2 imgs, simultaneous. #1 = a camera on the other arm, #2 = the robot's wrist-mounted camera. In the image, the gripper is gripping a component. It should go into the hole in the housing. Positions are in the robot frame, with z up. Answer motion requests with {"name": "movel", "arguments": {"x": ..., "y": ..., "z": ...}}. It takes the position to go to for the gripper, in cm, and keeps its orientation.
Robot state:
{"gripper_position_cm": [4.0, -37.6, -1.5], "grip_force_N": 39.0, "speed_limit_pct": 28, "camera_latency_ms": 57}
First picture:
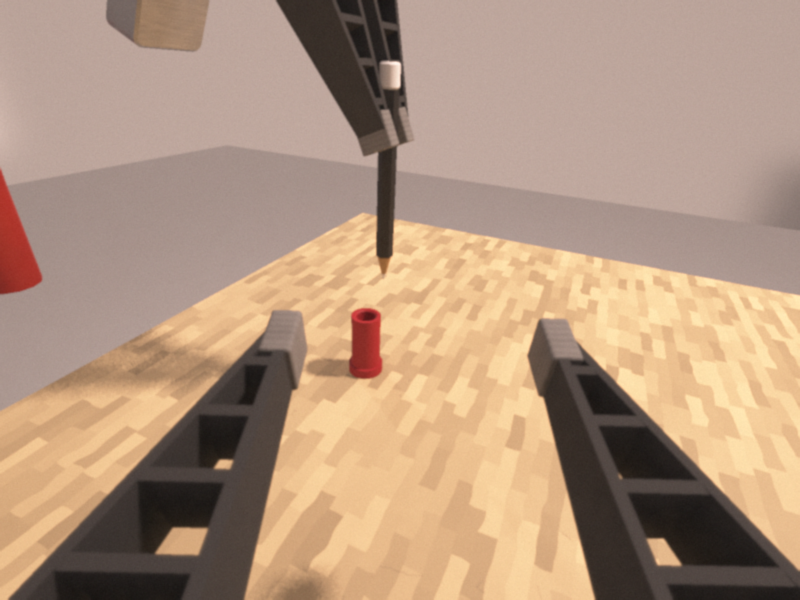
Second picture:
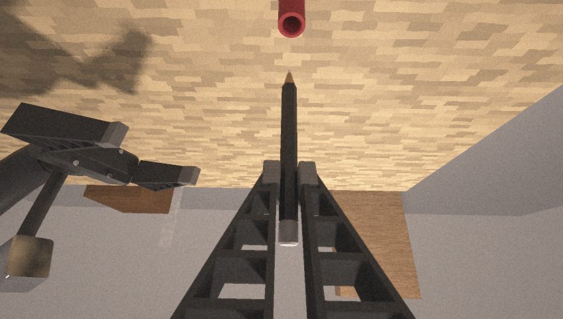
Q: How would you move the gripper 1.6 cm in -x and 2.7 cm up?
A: {"name": "movel", "arguments": {"x": 2.4, "y": -37.6, "z": 1.2}}
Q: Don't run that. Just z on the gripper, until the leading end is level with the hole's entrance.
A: {"name": "movel", "arguments": {"x": 4.0, "y": -37.6, "z": -4.5}}
